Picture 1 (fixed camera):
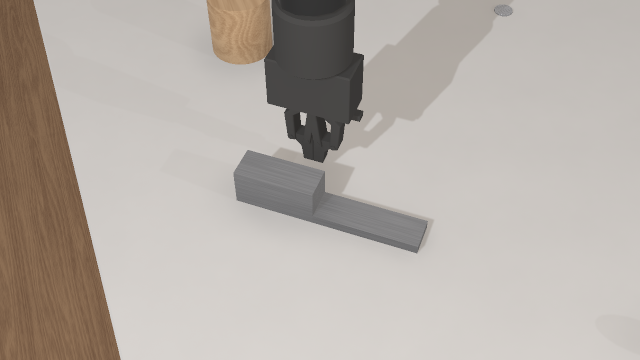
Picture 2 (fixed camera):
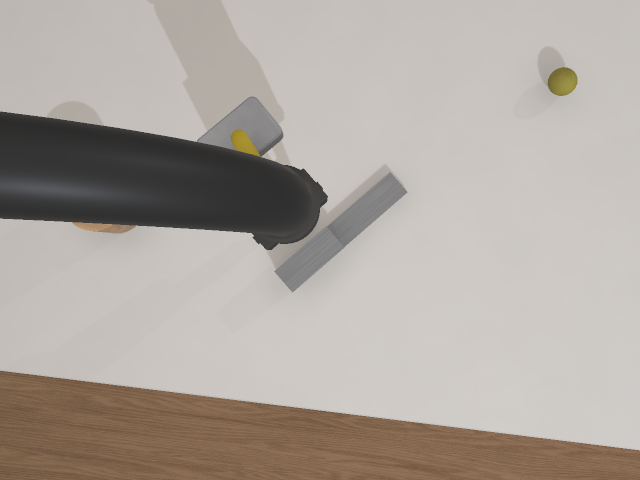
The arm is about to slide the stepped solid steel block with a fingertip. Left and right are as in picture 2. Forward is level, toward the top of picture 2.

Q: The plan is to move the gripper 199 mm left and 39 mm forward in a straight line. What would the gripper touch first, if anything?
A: The wooden cylinder
